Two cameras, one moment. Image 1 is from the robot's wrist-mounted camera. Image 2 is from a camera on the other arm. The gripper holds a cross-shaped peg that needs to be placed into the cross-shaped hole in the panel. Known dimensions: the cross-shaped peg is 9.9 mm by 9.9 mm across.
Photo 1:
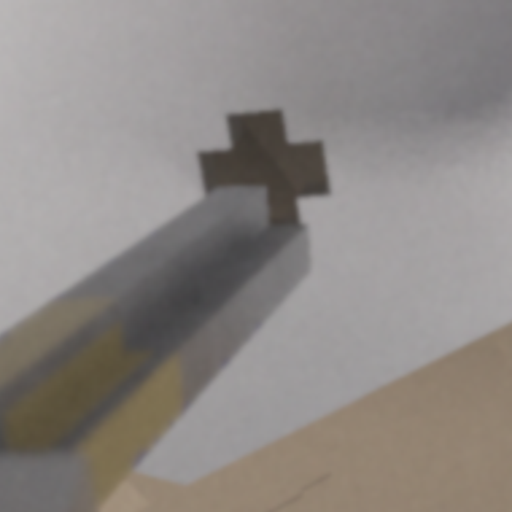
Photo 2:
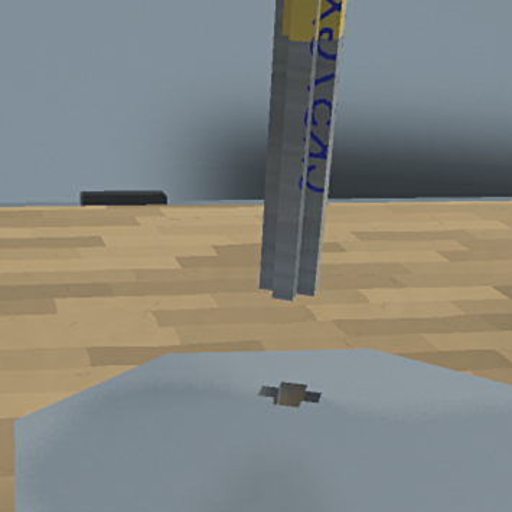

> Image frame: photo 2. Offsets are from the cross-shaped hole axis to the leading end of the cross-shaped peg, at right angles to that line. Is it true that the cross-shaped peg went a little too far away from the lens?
Yes
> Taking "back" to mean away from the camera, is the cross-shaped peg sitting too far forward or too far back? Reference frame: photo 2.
too far back
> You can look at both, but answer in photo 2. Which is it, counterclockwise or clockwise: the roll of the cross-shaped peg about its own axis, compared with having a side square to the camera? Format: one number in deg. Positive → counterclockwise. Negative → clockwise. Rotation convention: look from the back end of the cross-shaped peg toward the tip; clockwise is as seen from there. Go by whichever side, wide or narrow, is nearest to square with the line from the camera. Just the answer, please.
-11.4
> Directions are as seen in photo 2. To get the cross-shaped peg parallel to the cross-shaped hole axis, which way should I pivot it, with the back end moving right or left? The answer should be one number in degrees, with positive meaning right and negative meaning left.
+0.4
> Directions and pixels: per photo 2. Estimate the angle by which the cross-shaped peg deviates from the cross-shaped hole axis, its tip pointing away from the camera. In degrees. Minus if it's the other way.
+7.0
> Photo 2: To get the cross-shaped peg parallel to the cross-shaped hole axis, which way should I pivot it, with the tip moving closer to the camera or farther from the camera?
closer
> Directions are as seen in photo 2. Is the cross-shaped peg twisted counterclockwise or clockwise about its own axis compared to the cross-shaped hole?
clockwise
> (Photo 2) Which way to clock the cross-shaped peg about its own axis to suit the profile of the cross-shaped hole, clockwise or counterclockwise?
counterclockwise
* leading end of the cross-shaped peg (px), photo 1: (247, 248)
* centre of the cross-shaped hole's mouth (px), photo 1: (264, 173)
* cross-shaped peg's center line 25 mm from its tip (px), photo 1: (164, 321)
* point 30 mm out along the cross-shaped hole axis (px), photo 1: (190, 283)
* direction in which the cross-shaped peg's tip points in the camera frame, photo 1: [0.01, -0.26, 0.97]
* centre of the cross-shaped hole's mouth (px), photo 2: (289, 394)
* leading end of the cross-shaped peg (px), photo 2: (288, 288)
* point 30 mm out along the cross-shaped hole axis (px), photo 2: (305, 228)
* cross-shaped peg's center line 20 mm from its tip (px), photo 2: (297, 172)
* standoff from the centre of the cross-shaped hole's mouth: 19.3 mm
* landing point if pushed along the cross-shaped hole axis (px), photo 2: (279, 391)
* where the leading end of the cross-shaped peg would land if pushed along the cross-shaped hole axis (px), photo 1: (288, 181)
